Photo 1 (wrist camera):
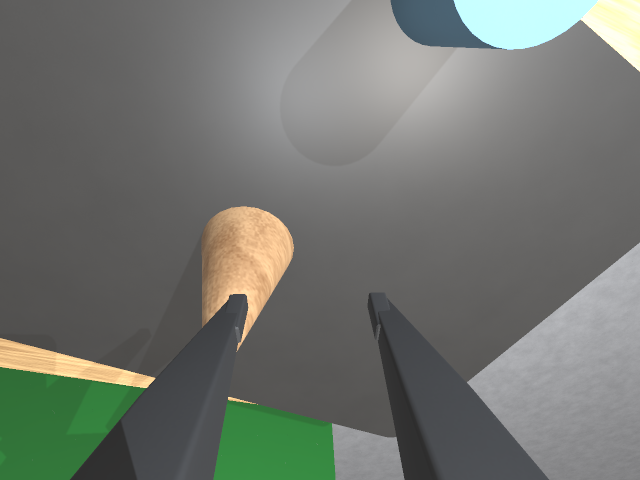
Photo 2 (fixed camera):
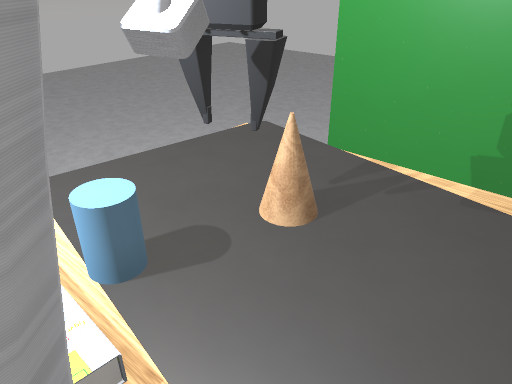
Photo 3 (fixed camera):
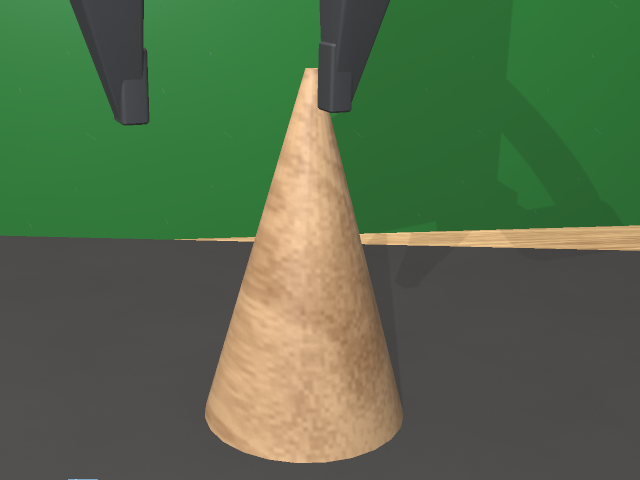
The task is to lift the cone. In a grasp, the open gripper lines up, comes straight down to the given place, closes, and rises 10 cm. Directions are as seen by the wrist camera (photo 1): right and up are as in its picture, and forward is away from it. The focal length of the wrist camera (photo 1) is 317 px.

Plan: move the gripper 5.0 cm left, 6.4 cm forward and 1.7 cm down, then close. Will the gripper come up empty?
No.

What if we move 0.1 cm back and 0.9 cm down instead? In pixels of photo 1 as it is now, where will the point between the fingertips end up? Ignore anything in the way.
(308, 326)

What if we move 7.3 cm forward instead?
(312, 277)

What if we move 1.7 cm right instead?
(353, 300)

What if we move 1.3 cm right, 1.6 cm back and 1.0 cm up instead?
(347, 277)
